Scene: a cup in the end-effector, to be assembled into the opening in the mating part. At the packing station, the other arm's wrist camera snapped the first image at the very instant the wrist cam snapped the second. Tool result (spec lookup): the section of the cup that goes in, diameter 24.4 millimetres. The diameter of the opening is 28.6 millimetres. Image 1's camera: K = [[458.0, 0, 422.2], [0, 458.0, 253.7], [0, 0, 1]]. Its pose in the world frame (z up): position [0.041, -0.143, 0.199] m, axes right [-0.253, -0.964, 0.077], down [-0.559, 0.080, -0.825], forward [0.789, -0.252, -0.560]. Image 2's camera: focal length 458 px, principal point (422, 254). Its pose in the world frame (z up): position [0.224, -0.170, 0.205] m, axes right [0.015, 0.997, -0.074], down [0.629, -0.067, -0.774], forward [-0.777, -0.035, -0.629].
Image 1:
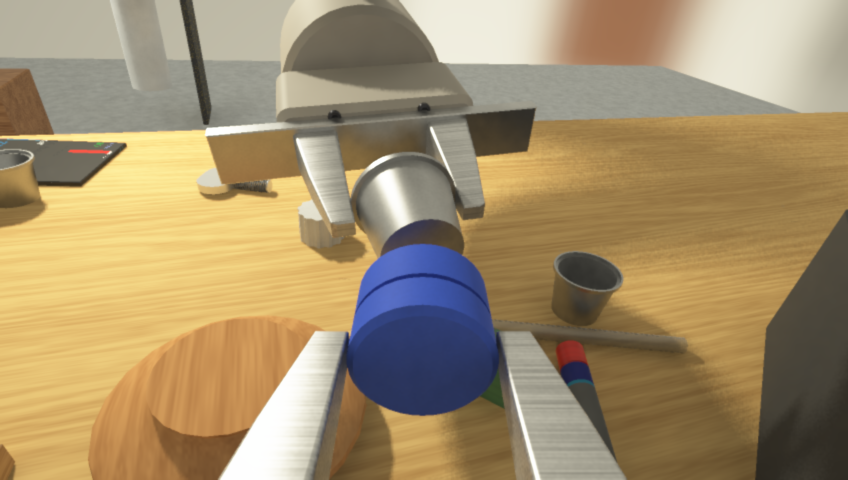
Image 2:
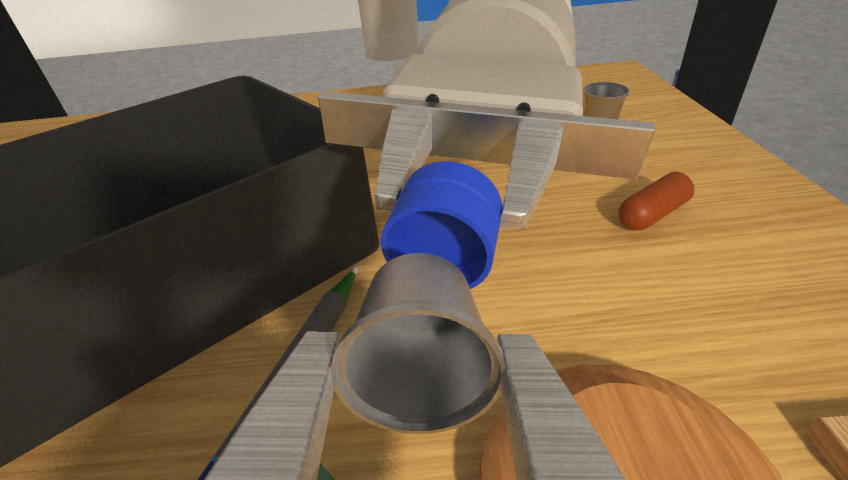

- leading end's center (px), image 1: (422, 253)
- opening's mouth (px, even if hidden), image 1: (422, 298)
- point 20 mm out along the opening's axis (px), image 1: (422, 255)
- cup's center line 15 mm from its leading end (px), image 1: (411, 221)
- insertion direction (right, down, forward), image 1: [0.00, 0.53, -0.85]
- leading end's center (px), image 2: (419, 294)
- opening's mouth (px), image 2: (435, 253)
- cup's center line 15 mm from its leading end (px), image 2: (418, 336)
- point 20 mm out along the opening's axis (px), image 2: (417, 305)
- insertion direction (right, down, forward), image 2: [0.24, -0.65, 0.72]
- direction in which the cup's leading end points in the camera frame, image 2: [0.00, -0.53, 0.85]
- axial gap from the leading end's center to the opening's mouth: 18.1 mm
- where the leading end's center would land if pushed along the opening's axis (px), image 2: (435, 247)
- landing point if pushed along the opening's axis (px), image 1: (422, 292)
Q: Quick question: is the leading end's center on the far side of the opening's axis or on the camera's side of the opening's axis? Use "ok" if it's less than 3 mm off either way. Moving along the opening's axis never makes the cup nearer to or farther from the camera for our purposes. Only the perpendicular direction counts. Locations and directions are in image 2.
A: ok
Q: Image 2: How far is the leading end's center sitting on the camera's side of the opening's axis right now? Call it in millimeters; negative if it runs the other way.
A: +1.8
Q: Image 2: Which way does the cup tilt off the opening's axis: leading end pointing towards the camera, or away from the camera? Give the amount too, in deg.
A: 13° away
